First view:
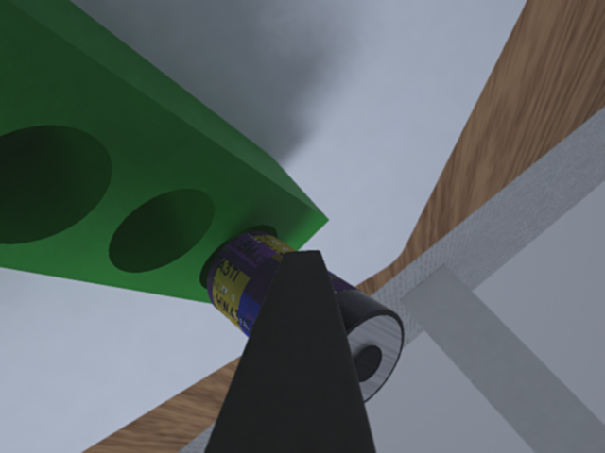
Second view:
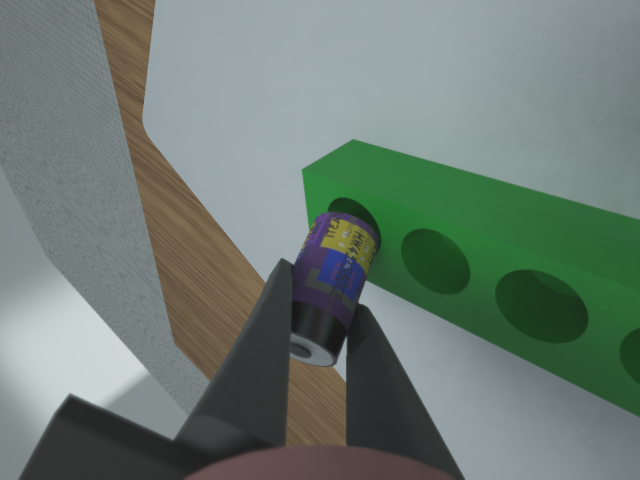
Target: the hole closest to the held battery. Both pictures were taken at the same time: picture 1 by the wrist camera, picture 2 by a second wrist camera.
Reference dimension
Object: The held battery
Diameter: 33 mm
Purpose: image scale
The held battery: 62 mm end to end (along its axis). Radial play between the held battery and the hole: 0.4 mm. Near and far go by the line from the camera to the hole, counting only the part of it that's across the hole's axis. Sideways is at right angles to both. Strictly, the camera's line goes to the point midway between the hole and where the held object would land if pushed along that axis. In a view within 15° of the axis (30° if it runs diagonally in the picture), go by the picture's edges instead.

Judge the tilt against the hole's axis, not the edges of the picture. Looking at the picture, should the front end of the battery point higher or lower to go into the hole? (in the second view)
lower
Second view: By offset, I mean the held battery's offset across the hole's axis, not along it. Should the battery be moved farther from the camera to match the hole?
Yes
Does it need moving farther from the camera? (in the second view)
Yes.
